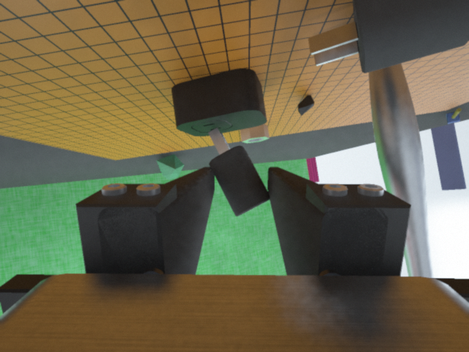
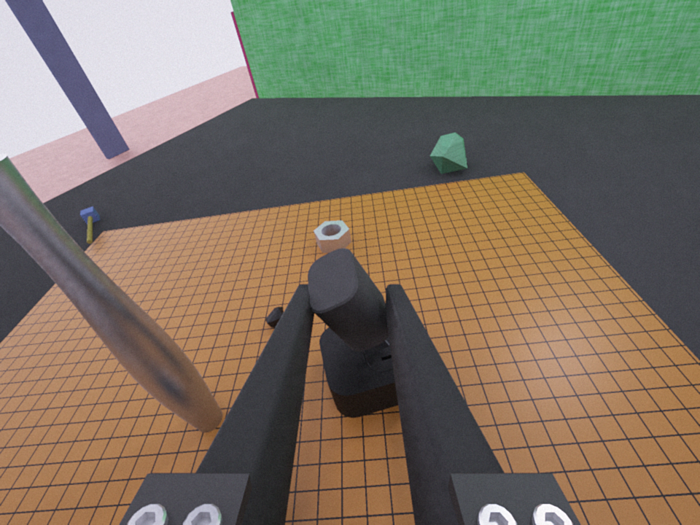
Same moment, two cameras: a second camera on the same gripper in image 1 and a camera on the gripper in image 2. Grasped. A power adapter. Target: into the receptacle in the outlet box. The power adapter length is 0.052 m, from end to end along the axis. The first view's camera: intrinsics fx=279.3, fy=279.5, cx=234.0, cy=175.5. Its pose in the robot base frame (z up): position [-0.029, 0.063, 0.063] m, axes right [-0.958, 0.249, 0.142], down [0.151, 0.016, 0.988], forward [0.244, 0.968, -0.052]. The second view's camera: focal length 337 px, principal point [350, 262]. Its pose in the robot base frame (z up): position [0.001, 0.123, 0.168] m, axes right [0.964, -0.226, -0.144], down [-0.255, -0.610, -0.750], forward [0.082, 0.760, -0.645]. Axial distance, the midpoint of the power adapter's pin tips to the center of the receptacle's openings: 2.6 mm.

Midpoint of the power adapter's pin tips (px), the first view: [215, 132]
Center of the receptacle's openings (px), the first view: [212, 126]
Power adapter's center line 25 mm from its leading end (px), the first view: [233, 167]
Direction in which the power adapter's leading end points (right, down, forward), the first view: [-0.46, -0.88, 0.14]
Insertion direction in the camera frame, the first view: [-0.14, -0.99, 0.05]
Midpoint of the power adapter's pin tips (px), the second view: [381, 337]
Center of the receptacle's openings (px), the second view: [384, 347]
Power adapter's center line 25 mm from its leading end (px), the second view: [359, 311]
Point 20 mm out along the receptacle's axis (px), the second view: [380, 322]
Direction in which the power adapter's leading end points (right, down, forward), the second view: [0.46, 0.61, 0.64]
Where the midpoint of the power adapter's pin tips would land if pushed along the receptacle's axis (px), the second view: [381, 340]
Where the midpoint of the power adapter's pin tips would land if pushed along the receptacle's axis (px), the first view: [214, 128]
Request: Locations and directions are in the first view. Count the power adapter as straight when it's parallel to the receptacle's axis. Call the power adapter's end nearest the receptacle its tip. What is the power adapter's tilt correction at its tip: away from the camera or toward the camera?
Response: The tip needs 6° toward the camera.
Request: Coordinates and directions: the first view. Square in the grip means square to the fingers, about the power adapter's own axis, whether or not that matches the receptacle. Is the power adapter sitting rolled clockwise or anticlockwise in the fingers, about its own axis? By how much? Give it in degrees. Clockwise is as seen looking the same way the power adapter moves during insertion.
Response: 9° anticlockwise
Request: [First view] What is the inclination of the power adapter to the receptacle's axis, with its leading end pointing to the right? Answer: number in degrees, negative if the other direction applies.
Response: -19
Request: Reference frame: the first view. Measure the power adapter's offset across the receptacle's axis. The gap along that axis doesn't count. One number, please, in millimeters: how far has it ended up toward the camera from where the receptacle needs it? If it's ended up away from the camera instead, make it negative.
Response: -4.3 mm
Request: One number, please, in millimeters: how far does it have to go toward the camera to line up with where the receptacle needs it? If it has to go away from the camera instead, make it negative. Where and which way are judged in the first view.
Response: +4.3 mm
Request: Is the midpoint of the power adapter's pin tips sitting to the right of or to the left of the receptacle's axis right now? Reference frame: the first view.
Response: Right
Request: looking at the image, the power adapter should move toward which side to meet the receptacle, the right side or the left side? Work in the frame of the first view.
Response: the left side
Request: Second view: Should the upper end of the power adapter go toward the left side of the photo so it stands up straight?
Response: No
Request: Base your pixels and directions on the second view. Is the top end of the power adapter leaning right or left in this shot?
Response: Left.
